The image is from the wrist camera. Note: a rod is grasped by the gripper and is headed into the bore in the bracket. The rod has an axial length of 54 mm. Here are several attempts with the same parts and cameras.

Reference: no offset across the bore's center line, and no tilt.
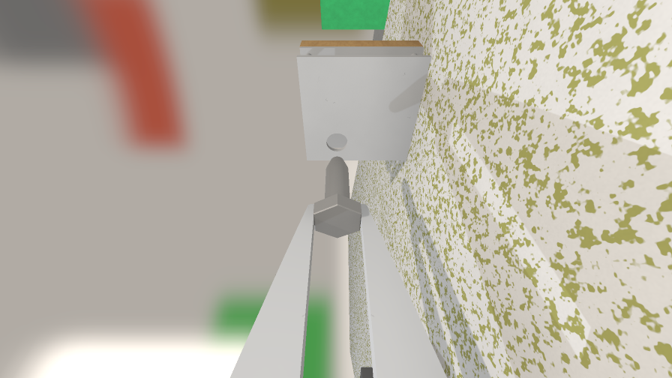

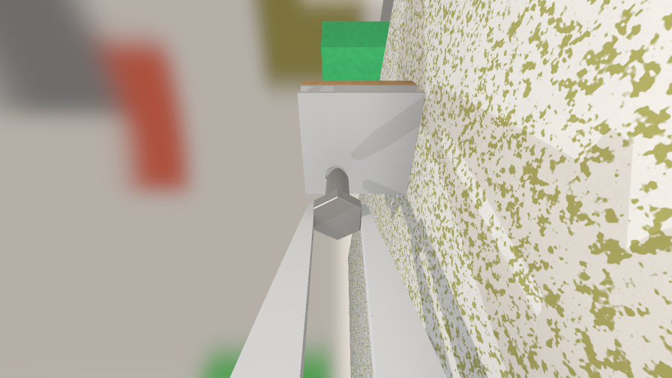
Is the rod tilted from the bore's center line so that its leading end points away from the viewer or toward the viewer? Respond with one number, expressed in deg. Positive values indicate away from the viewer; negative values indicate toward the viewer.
4
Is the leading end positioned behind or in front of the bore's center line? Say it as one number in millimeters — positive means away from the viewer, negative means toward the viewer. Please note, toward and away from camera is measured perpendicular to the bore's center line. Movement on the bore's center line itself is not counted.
-6.6
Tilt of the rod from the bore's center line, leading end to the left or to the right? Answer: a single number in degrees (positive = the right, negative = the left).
0
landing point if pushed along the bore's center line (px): (337, 167)
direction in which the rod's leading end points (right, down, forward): [0.01, -0.51, 0.86]

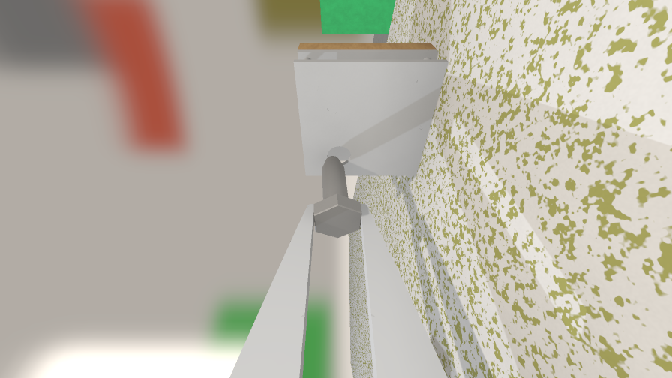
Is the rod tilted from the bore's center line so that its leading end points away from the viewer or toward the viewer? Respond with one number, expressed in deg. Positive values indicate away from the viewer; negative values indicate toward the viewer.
-2
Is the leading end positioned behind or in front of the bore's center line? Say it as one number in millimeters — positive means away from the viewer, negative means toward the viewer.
4.0
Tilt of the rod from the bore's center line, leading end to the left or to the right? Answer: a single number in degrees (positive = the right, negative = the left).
-4
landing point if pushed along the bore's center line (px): (332, 161)
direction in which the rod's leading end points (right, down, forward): [-0.06, -0.70, 0.71]

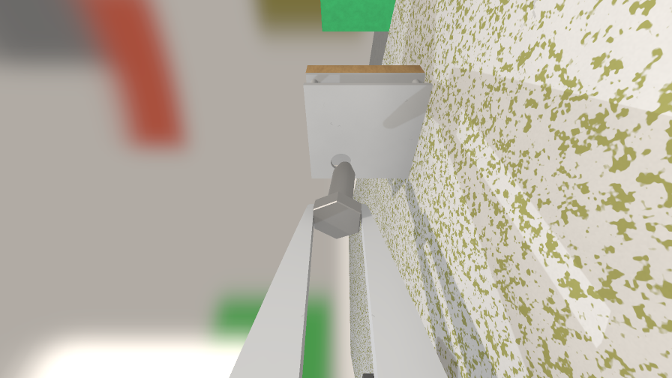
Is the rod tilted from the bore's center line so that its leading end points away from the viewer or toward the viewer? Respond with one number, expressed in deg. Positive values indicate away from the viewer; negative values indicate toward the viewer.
6
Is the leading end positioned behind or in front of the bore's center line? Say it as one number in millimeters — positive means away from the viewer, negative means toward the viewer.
-10.5
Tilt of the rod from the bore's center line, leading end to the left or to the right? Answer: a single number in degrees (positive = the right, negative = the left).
6
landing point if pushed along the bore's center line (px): (344, 151)
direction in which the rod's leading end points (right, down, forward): [0.11, -0.62, 0.78]

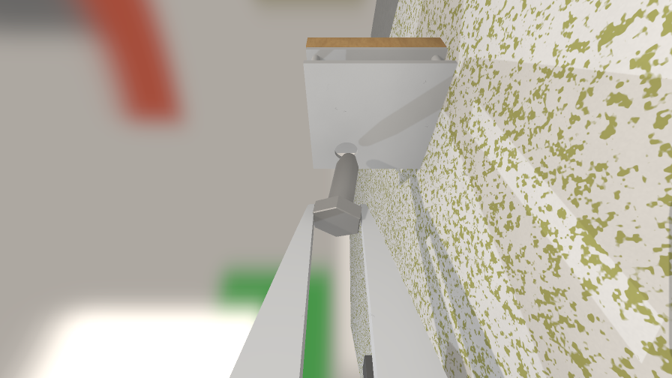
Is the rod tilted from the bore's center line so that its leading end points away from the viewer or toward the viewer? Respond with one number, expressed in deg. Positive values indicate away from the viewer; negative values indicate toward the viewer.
1
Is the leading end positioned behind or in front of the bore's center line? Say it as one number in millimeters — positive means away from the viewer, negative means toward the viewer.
-0.4
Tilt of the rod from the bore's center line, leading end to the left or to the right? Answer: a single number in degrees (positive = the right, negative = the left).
9
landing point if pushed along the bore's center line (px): (348, 150)
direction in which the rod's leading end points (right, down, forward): [0.16, -0.75, 0.65]

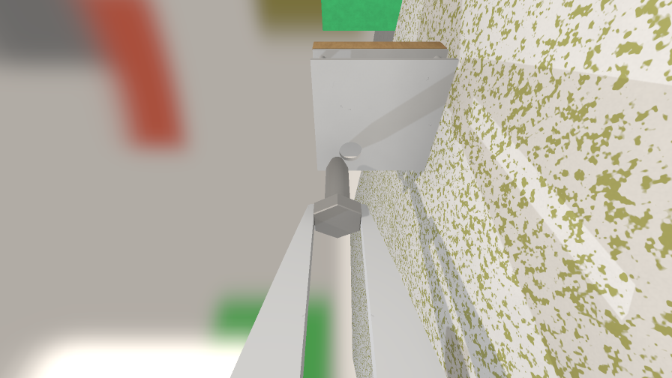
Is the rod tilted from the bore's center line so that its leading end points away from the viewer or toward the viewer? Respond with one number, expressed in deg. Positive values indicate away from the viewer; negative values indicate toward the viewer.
0
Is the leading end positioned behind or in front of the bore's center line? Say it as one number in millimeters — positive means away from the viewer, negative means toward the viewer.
3.0
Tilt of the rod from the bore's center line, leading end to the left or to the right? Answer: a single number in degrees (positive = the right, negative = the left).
0
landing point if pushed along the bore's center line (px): (337, 155)
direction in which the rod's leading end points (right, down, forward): [0.00, -0.69, 0.72]

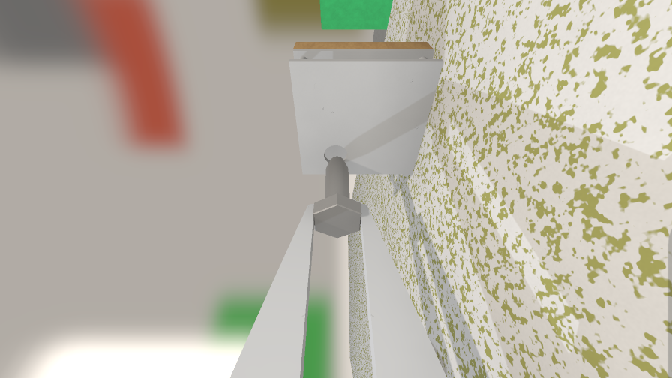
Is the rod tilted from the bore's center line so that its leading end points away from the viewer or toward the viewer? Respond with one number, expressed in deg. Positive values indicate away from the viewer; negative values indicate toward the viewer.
0
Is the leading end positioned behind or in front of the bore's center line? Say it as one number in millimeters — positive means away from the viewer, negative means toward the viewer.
4.6
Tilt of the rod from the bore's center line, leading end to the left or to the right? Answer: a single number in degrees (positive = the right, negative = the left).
0
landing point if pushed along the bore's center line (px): (337, 160)
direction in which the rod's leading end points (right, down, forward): [0.00, -0.69, 0.72]

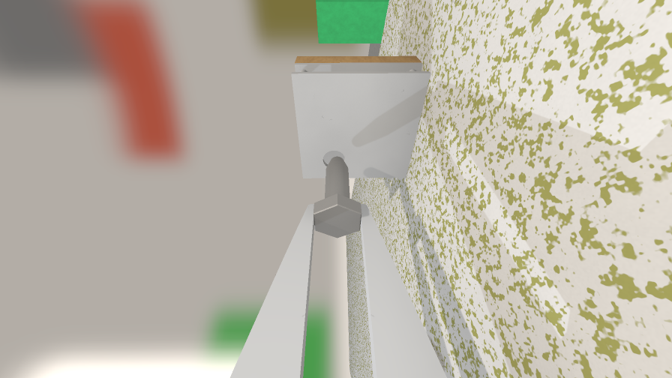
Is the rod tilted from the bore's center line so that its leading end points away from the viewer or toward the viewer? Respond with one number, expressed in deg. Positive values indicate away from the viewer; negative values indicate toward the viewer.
-2
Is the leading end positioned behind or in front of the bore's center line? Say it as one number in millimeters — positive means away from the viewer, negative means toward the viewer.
-4.8
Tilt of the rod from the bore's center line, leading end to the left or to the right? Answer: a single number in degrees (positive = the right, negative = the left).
1
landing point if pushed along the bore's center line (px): (336, 154)
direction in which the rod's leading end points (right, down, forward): [0.00, -0.69, 0.72]
